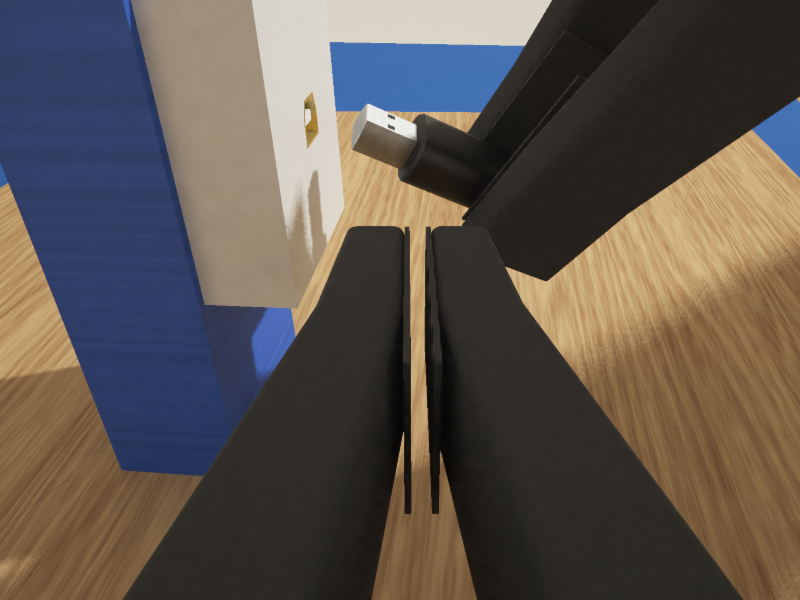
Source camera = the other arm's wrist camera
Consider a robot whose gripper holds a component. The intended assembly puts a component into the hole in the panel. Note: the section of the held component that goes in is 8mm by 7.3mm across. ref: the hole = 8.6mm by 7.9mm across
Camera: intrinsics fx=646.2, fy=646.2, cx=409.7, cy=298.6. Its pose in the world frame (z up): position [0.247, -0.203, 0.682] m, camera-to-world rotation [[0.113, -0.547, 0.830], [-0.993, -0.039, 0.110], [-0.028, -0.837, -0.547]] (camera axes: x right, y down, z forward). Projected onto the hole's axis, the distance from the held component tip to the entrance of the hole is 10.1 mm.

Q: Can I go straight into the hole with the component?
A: Not yet. Tilt the component's back end 22 degrees up in the image and 25 degrees toward the camera, pivoting on its tip. Turn it 16 degrees clockwise, as seen from its back end. Move the component 1.1 mm up in the image. Then slide it straight in.
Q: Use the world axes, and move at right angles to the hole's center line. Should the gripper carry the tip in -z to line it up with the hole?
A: No
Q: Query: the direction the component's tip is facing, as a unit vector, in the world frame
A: [-0.25, 0.85, 0.47]
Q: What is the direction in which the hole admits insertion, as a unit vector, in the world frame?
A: [0.00, 1.00, 0.00]
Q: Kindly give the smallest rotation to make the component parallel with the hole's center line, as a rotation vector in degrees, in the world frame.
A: [-28, 0, -15]
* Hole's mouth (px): [310, 118]
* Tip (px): [358, 124]
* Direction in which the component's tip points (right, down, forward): [-0.88, -0.29, -0.37]
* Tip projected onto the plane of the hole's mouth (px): [311, 124]
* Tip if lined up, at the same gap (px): [358, 119]
